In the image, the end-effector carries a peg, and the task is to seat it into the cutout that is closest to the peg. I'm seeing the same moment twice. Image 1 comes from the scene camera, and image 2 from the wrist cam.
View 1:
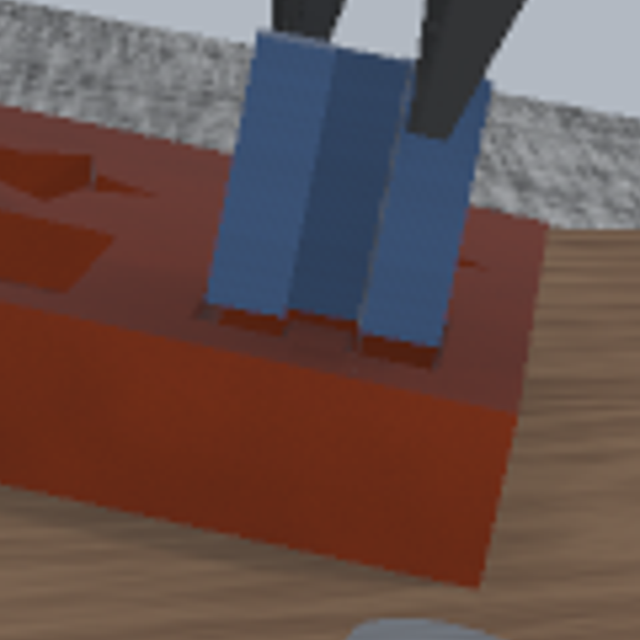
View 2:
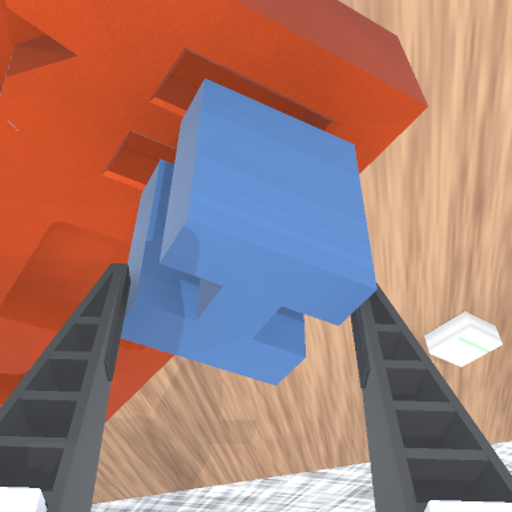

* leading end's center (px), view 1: (320, 309)
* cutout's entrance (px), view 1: (326, 315)
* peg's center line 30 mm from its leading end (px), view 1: (358, 117)
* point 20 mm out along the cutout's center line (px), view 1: (351, 192)
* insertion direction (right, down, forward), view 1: [-0.20, 0.95, 0.24]
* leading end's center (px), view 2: (243, 170)
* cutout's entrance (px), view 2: (217, 149)
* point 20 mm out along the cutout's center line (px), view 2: (223, 216)
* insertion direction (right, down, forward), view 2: [-0.07, -0.74, 0.67]
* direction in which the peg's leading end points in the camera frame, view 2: [0.04, -0.70, 0.71]
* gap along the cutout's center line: 2 mm
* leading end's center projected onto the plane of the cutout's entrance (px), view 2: (242, 162)
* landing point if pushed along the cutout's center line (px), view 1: (317, 324)
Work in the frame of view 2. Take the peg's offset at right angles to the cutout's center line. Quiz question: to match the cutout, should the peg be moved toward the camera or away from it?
Toward it
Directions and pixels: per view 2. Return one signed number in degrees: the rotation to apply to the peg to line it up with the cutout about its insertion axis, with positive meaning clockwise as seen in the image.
6
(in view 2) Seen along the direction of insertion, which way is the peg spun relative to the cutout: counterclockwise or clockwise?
It's spun counterclockwise.
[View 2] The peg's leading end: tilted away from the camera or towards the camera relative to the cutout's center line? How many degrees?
away, 4 degrees
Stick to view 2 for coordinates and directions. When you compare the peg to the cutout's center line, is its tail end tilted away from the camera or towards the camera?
towards
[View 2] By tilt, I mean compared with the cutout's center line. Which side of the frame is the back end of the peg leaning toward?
Left
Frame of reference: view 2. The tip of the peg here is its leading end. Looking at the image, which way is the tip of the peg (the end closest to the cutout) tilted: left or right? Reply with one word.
right
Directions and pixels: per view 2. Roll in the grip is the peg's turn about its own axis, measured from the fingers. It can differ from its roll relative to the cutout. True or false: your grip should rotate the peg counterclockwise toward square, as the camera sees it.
True
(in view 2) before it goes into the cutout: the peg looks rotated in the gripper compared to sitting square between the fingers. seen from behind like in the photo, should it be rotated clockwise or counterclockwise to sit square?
counterclockwise
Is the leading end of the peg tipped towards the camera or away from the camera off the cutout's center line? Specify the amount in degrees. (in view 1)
towards, 7 degrees
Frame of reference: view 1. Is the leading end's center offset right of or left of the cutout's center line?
left
